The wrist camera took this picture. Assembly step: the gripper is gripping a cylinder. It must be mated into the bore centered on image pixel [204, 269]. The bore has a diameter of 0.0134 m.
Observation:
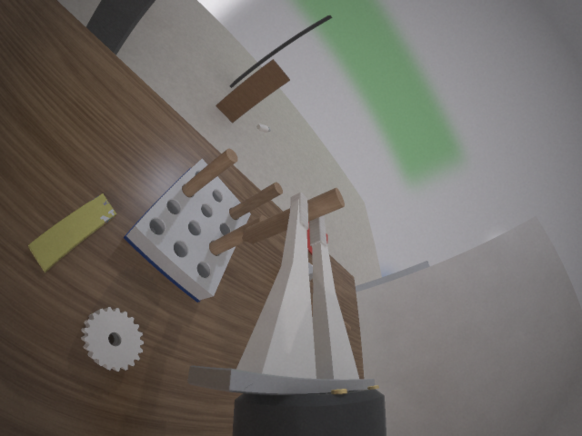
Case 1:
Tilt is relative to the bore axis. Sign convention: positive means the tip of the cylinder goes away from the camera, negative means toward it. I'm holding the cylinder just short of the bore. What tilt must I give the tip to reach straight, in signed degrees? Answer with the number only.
2

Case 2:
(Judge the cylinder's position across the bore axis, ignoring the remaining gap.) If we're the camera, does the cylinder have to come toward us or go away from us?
toward us

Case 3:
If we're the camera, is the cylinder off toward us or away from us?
away from us

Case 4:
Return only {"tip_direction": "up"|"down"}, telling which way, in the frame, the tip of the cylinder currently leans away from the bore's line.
{"tip_direction": "up"}

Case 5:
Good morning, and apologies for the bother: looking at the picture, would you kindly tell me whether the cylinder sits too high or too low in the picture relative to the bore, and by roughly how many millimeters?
Too high, by 9.0 mm

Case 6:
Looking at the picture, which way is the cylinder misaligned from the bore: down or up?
Up
